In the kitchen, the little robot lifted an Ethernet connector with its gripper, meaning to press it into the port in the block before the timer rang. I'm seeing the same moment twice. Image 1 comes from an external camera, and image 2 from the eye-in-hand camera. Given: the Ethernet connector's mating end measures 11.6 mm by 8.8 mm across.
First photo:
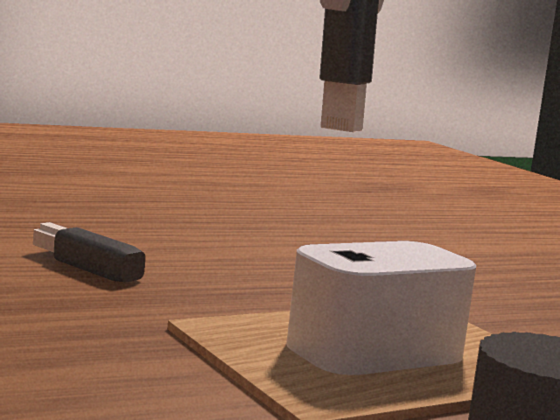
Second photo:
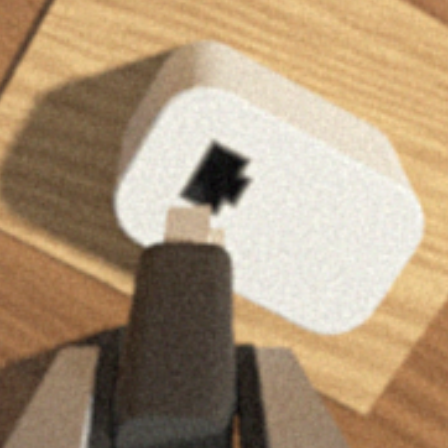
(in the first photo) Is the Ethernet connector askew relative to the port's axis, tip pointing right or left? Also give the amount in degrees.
right, 1.9 degrees
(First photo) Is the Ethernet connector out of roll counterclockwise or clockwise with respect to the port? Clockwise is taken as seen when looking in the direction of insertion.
counterclockwise
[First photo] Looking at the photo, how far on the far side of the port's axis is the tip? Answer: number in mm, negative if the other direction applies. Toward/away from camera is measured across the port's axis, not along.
-1.3
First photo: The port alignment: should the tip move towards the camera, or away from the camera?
away
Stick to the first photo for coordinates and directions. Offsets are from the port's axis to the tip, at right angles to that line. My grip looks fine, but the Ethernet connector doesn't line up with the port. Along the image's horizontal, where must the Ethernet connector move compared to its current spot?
To the right of it.
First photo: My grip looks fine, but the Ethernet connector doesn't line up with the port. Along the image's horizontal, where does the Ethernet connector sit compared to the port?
To the left of it.
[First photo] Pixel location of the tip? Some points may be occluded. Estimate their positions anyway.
(341, 129)
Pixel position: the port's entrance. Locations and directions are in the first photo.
(352, 256)
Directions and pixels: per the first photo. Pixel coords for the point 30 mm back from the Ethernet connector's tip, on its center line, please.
(349, 33)
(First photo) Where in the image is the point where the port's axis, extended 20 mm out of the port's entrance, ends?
(359, 195)
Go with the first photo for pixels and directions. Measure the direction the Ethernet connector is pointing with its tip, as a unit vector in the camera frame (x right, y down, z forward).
[-0.07, 0.98, 0.21]
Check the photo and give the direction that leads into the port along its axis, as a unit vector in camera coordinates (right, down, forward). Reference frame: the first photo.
[-0.10, 0.97, 0.20]
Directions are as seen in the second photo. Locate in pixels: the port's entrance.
(214, 178)
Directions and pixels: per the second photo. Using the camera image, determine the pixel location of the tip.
(188, 241)
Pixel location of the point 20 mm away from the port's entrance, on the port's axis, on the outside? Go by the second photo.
(216, 223)
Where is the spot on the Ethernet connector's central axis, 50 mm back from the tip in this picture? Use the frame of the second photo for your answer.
(173, 438)
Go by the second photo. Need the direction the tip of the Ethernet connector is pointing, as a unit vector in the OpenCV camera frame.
[0.02, -0.23, 0.97]
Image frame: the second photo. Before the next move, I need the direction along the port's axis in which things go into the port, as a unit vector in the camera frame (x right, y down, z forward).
[0.00, -0.25, 0.97]
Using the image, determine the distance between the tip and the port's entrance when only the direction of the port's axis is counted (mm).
40.6 mm
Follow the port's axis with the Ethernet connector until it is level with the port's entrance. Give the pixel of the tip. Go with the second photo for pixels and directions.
(190, 144)
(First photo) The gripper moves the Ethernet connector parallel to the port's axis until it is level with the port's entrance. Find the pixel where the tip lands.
(326, 253)
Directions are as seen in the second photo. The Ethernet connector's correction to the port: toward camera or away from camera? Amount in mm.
Away from camera, 6.9 mm.
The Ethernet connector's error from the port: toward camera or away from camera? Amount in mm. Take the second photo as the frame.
Toward camera, 6.9 mm.
